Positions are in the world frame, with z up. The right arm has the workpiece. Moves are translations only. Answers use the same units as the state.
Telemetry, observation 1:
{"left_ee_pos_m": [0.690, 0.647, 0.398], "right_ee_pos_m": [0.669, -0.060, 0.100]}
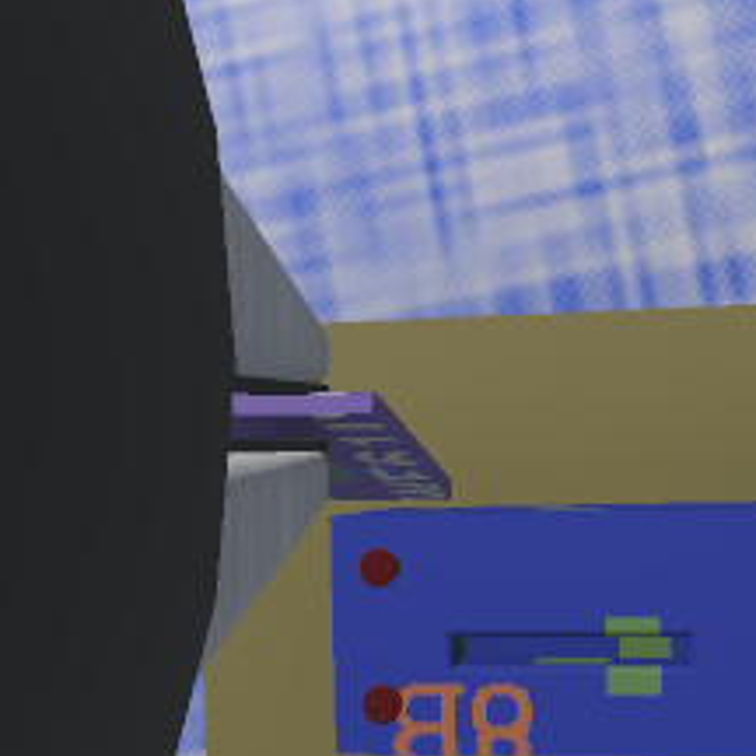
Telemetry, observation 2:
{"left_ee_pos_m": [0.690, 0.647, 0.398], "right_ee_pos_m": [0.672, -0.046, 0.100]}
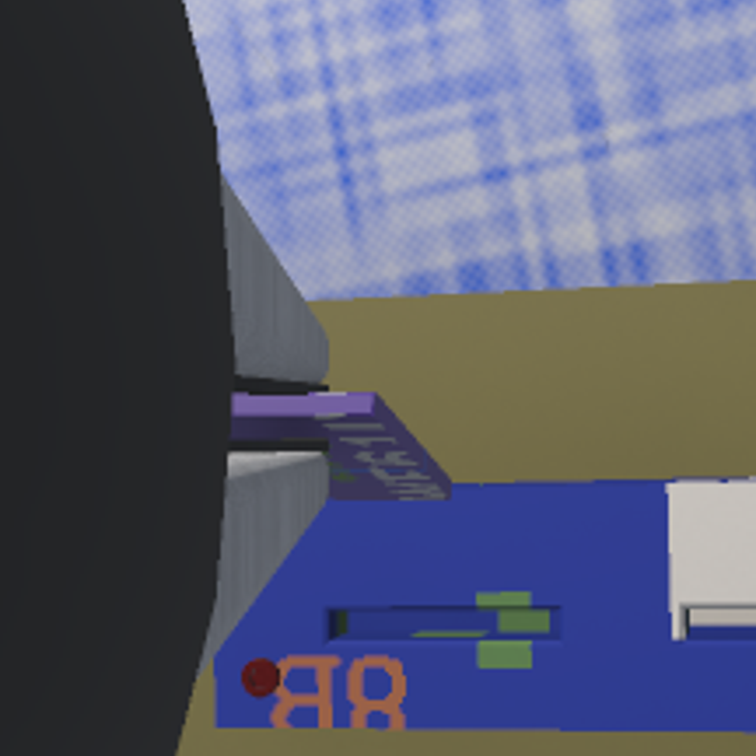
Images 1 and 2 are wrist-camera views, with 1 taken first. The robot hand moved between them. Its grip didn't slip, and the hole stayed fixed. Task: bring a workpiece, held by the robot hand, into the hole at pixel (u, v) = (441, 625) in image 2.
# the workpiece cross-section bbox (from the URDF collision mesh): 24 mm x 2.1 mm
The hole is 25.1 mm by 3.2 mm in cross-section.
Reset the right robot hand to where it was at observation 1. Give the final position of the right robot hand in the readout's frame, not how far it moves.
[0.669, -0.060, 0.100]
